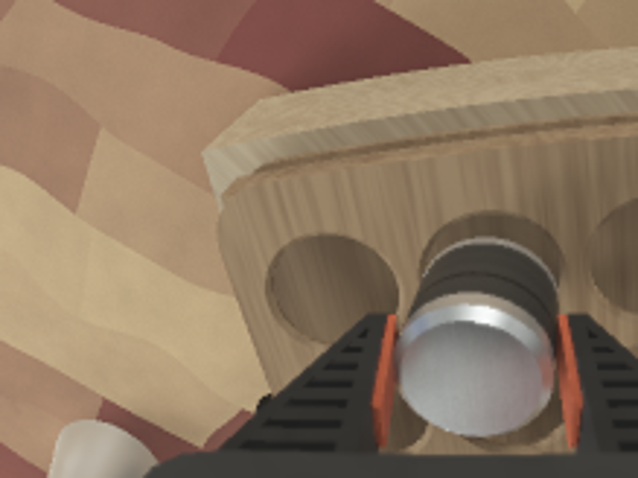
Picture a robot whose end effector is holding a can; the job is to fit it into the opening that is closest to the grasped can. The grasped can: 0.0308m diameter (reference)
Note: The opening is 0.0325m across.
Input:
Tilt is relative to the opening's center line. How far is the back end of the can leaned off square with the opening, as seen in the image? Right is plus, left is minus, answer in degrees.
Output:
-5°
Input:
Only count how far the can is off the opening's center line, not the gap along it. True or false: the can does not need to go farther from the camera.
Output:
False
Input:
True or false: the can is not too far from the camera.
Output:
True
